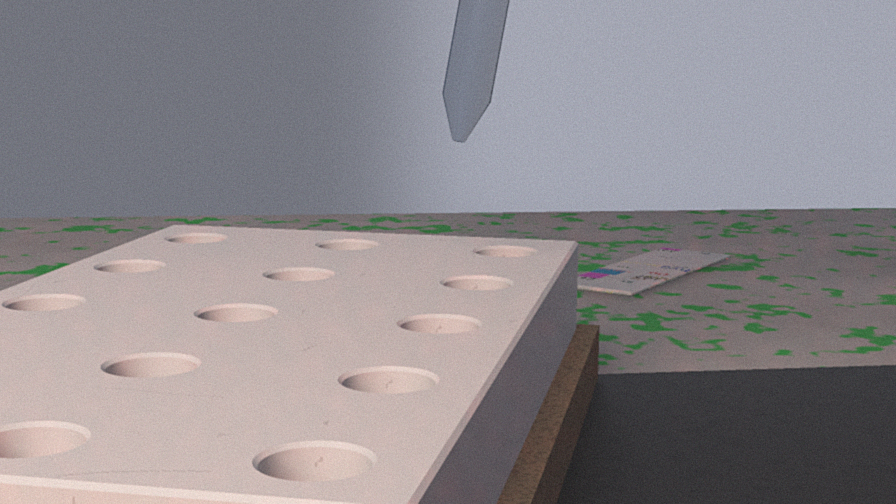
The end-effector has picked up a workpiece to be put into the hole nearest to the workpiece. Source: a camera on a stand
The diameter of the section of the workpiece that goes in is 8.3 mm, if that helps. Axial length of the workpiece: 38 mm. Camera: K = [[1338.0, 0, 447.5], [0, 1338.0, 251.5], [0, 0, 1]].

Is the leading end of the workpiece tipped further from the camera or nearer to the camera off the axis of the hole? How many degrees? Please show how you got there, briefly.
If it were straight, the workpiece would be seen about 85° from end-on
It's seen about 87° from end-on
Its upper end leans 87 - 85 = 2° further from the camera, so its leading end points nearer to the camera
So: 2 deg nearer
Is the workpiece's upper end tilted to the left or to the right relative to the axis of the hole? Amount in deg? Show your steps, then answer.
Leading end at (458, 141)
20 mm back along its center line: (480, 23)
If it were straight, that would be at (459, 21)
The difference has a component of 20.4 px to the right
At about 6.01 px/mm, that's 20.4 / 6.01 = 3.4 mm
Its upper end leans asin(3.4 / 20) = 10° that way, so its leading end points to the left
So: 10 deg right
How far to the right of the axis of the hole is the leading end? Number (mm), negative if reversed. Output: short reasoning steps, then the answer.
Leading end at (458, 141), hole at (476, 282)
Gap along the axis ≈ 23.3 mm
Pushed straight in, it lands at (457, 277)
Its miss has a component of 19.9 px to the left
Scale that way ≈ 5.87 px/mm
Offset = 19.9 / 5.87 = 3.4 mm
So: -3.4
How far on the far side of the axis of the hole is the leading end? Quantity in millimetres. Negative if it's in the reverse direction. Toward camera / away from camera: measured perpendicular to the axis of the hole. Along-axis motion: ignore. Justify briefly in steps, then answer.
Leading end at (458, 141), hole at (476, 282)
Gap along the axis ≈ 23.3 mm
Pushed straight in, it lands at (457, 277)
Its miss has a component of 5.0 px further from the camera
Scale that way ≈ 1.14 px/mm
Offset = 5.0 / 1.14 = 4.4 mm
So: +4.4
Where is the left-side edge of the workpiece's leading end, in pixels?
(452, 140)
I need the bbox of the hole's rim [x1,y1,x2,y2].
[442, 275, 511, 289]
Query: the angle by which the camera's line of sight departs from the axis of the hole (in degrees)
79
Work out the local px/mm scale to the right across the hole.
5.9
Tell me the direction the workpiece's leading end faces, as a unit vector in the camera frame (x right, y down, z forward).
[-0.18, 0.97, 0.14]
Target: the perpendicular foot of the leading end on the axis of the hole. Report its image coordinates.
(478, 144)
